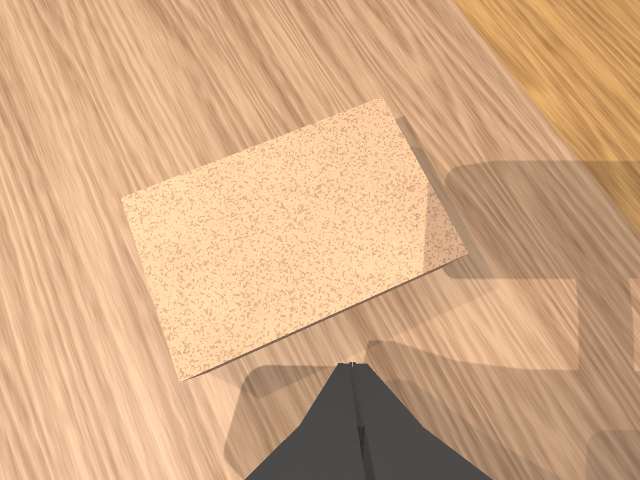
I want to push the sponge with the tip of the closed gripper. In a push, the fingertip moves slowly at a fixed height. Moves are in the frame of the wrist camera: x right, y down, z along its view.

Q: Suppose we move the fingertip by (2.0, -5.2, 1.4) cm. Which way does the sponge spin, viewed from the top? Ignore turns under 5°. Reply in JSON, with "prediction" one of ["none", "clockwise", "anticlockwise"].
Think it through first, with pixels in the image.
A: The push goes from (351, 378) to (405, 213).
In the image, it goes mostly up.
The center of mass is at (294, 235). Projected to the push's height, it's at (292, 230).
The push's line passes right of the center of mass.
Pushing up, right of the center of mass, turns it counterclockwise.
Answer: {"prediction": "anticlockwise"}
